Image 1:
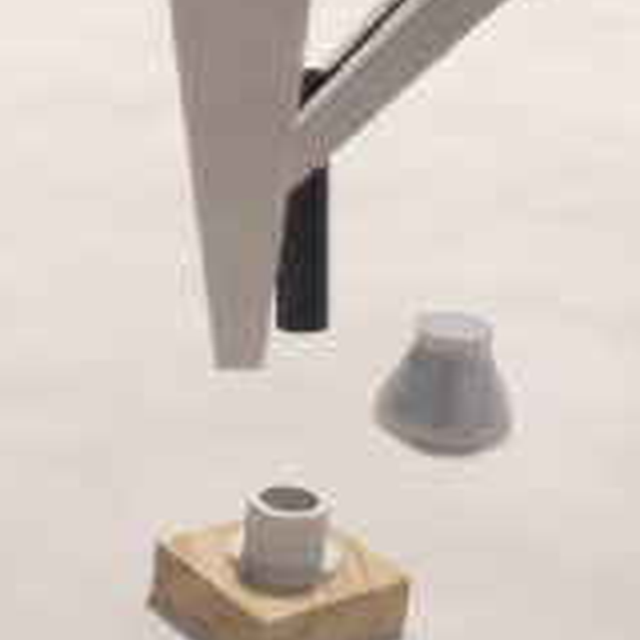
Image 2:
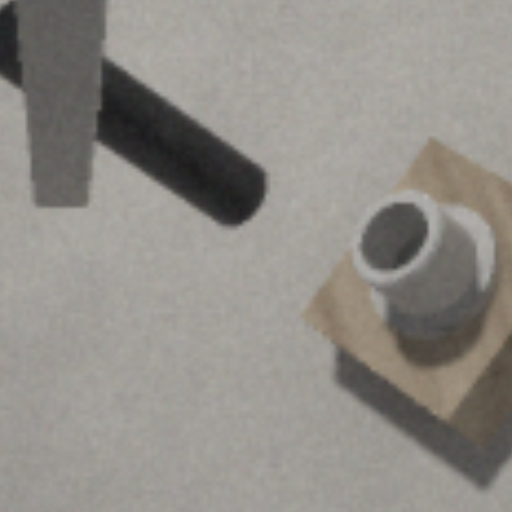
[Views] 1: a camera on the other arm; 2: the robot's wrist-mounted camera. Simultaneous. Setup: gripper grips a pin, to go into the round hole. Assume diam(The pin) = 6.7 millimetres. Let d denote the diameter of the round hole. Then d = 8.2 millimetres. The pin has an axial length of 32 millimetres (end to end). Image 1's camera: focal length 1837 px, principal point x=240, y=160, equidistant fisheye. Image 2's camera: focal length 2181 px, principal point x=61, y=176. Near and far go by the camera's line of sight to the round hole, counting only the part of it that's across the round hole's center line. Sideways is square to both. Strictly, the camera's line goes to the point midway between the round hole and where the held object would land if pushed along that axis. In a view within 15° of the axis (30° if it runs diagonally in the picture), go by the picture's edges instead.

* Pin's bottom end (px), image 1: x=302, y=325
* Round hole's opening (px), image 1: x=289, y=498
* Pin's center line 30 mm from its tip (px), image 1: x=303, y=87
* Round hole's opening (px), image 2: x=393, y=236
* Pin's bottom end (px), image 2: x=240, y=195
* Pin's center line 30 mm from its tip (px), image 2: x=18, y=42
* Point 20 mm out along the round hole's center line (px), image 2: x=290, y=150
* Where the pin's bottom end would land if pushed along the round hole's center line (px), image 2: x=396, y=319
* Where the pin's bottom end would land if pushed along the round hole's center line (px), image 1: x=279, y=531
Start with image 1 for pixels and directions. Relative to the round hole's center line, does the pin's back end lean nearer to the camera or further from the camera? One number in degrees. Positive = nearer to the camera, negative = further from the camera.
-2.5
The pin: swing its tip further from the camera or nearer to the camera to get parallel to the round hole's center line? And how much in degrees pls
Further, 2.5°
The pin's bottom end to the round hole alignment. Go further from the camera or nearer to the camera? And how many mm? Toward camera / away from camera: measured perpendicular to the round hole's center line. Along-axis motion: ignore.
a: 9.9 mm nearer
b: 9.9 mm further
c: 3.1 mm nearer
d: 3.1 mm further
b
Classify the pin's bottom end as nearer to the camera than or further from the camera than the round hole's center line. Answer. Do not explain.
Nearer
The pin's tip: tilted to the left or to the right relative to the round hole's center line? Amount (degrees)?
Right, 5.5°
